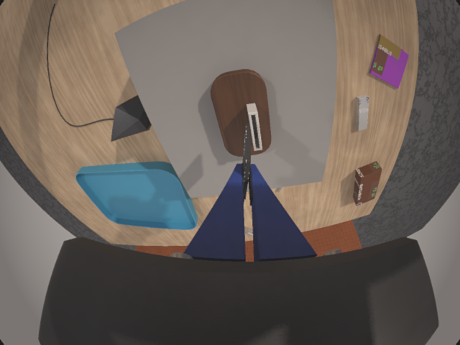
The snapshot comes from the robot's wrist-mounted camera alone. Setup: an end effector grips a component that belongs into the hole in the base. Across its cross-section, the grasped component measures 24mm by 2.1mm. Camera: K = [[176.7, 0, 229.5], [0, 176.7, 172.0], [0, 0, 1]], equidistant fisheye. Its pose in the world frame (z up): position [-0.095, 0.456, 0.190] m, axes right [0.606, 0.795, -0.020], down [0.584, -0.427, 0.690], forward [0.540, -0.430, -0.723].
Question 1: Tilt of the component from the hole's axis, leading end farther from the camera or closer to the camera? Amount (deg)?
Farther, 2°

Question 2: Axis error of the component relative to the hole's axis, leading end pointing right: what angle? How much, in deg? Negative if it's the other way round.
+3

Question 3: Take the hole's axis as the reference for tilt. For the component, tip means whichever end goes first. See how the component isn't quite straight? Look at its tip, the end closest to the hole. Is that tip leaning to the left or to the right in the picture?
Right

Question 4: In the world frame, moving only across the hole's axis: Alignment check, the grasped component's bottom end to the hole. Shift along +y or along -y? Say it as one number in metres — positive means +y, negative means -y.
+0.0063

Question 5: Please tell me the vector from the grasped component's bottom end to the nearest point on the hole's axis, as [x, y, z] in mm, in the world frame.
[1.9, 6.3, 0.0]

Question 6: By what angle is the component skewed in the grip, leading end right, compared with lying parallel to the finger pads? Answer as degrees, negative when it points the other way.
+3

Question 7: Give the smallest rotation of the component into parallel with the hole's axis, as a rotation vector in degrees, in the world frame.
[-2, 3, 0]

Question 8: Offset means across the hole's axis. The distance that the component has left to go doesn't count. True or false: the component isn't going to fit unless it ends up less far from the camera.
True

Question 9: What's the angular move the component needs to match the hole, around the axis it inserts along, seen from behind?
13 degrees counterclockwise

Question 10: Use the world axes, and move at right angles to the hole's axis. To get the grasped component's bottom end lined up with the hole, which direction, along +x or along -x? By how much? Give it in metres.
+x, 0.0019 m

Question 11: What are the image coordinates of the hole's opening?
[255, 132]

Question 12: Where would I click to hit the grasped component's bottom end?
[246, 142]

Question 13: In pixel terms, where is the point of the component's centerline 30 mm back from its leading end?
[245, 179]

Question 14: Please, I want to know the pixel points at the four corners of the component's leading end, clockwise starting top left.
[245, 123], [249, 124], [246, 158], [242, 158]

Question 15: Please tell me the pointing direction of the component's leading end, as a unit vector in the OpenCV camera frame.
[0.07, -0.68, 0.73]

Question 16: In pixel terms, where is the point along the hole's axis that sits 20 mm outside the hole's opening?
[259, 152]

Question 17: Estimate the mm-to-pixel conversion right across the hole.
1.7

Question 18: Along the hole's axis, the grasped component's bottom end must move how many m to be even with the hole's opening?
0.0073 m

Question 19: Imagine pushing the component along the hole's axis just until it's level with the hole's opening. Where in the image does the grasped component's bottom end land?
[245, 135]
